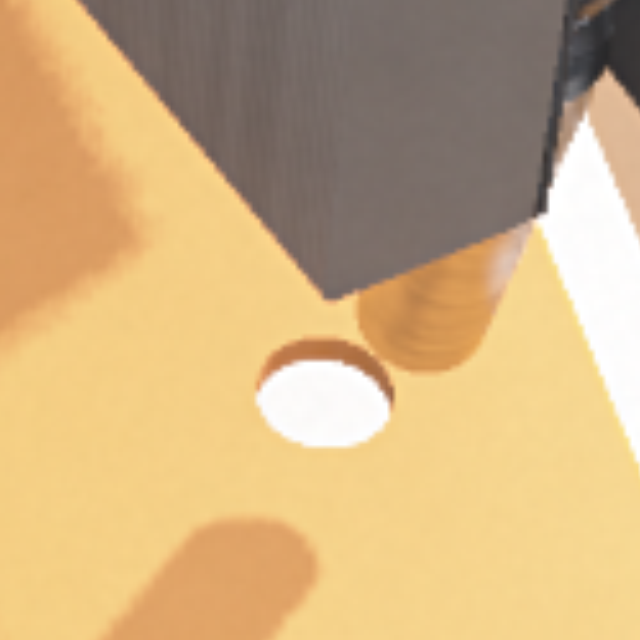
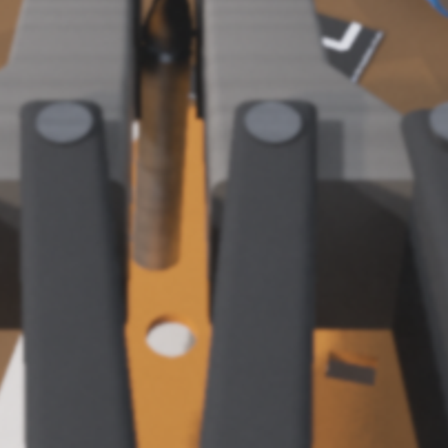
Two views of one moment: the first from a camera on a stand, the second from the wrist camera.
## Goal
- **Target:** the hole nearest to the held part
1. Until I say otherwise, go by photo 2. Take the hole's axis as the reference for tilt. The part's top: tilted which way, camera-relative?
Away from the camera.
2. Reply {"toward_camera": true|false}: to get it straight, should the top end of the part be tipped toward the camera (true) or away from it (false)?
{"toward_camera": true}
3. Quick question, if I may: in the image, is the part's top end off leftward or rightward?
It is off 3° rightward.
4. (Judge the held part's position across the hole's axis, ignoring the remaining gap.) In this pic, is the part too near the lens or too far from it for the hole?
Too far
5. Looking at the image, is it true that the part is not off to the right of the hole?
Yes
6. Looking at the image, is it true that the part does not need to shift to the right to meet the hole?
No
